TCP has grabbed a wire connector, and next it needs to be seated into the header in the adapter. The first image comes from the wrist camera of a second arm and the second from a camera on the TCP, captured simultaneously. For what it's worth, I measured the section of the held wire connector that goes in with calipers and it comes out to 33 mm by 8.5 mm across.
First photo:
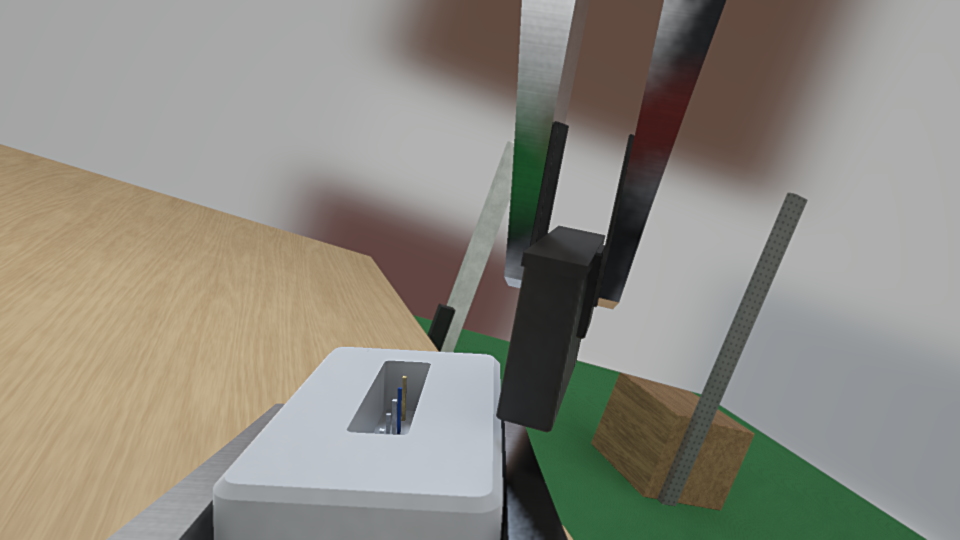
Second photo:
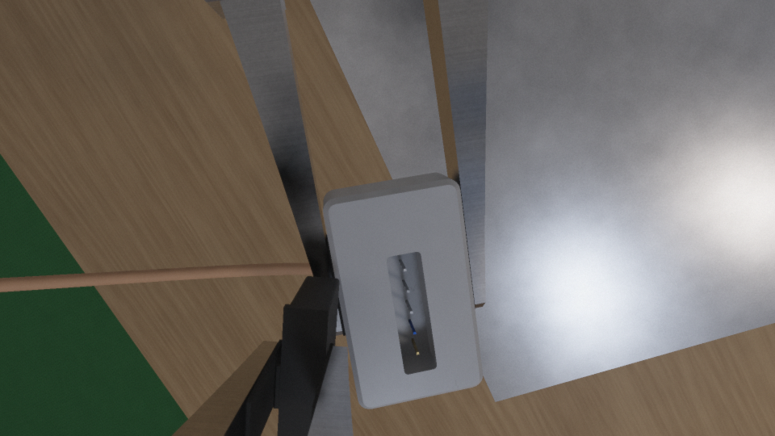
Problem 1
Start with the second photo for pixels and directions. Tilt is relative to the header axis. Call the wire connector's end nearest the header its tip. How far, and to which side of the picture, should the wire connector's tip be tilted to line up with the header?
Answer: 7° to the left
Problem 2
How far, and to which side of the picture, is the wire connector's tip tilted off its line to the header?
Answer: 7° to the right
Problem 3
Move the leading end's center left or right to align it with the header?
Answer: Right
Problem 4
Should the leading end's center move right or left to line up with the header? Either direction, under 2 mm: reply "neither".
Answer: Right
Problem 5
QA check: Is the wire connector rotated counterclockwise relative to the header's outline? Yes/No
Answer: No
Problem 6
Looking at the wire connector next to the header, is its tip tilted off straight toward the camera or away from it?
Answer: Its tip is tilted off away from the camera.
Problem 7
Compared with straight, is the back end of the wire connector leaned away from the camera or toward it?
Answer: Toward the camera
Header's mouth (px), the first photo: [394, 392]
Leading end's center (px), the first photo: [541, 386]
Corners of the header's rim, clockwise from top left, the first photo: [385, 360], [431, 362], [407, 435], [344, 432]
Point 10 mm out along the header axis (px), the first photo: [396, 335]
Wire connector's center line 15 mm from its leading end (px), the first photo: [558, 303]
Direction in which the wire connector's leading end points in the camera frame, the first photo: [-0.17, 0.96, 0.22]
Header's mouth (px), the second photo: [412, 314]
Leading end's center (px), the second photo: [318, 339]
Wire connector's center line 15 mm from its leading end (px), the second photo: [309, 365]
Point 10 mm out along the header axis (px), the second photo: [419, 330]
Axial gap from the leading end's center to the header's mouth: 2.1 mm
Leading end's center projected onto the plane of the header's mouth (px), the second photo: [319, 335]
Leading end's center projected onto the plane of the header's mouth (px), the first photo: [540, 398]
